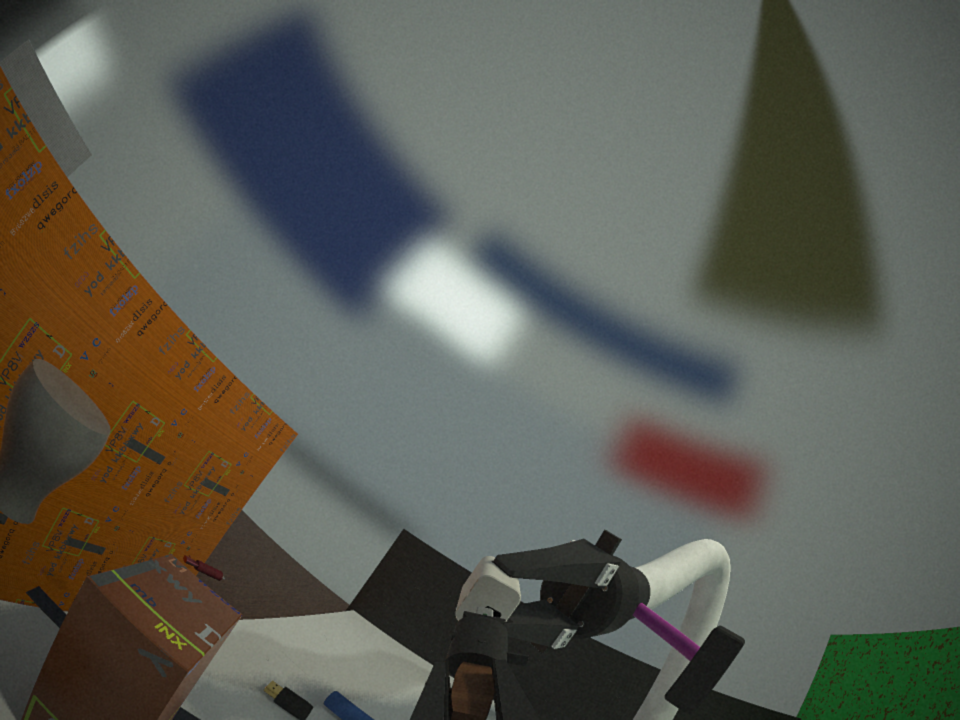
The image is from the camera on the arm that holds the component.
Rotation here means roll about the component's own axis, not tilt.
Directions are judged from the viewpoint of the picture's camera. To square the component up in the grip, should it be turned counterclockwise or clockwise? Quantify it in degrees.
14° counterclockwise
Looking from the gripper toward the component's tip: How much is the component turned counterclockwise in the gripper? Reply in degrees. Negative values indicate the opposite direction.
-14
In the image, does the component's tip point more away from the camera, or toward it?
Away
